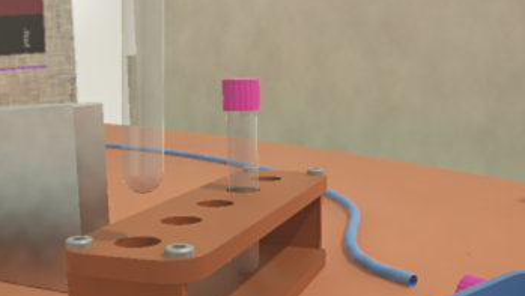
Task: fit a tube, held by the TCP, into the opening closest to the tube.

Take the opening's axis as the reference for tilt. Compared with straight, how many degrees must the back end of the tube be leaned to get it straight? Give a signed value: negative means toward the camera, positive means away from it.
-7°

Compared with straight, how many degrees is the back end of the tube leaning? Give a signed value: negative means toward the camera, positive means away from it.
+7°

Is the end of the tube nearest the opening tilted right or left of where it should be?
left

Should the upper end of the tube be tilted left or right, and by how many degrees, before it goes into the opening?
Left, 3 degrees

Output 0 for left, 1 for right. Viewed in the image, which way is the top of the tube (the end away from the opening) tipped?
1

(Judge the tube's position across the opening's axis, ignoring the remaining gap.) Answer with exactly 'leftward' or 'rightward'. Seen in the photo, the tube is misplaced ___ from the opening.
rightward
